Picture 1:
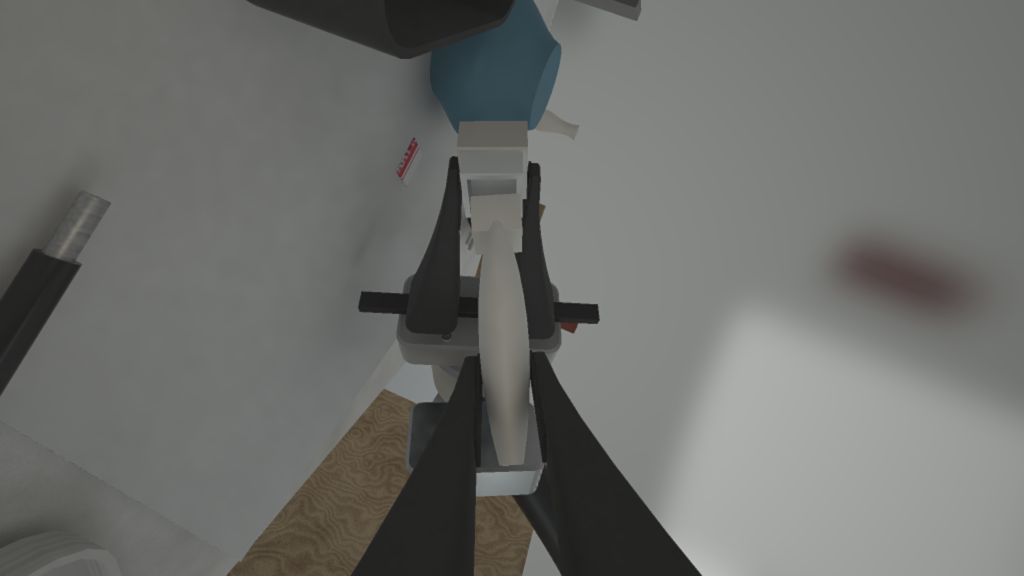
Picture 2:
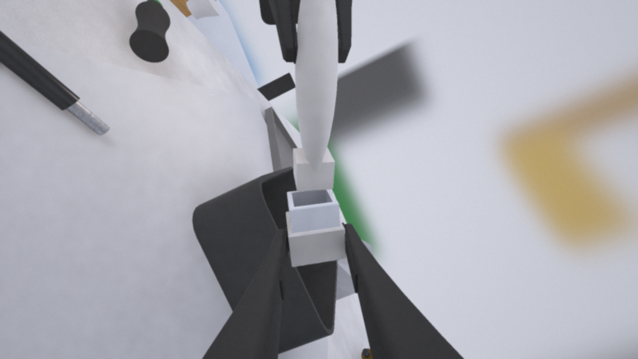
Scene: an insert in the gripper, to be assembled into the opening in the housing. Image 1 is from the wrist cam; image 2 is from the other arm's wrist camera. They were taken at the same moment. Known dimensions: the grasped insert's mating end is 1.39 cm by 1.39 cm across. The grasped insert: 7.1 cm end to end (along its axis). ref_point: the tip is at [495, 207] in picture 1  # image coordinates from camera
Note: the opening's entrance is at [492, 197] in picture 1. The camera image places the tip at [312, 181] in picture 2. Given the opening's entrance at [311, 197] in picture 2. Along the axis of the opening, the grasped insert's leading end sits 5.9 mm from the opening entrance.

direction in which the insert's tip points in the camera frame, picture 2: [-0.03, 0.88, 0.48]
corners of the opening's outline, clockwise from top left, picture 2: [291, 192], [325, 188], [332, 201], [294, 207]
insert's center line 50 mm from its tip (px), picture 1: [506, 375]
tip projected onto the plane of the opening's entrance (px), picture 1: [496, 193]
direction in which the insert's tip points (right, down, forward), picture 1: [-0.07, -0.91, 0.40]
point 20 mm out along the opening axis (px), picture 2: [307, 148]
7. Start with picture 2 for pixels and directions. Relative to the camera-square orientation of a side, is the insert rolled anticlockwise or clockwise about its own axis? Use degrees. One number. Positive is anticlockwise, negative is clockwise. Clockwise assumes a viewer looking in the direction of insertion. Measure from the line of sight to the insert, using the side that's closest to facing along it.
9.6
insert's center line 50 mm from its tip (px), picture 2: [315, 43]
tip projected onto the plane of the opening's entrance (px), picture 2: [313, 195]
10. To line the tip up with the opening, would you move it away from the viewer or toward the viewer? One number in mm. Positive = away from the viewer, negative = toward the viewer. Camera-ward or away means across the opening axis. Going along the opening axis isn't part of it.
-2
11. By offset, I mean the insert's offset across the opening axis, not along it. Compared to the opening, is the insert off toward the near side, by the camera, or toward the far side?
Toward the far side, 2 mm.
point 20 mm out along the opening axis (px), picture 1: [490, 247]
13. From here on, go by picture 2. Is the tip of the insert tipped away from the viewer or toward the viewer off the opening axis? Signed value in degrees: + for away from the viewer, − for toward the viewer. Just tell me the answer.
11.0
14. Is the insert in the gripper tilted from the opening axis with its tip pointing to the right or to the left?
left
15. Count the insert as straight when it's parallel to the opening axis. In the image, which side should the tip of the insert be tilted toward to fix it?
Right
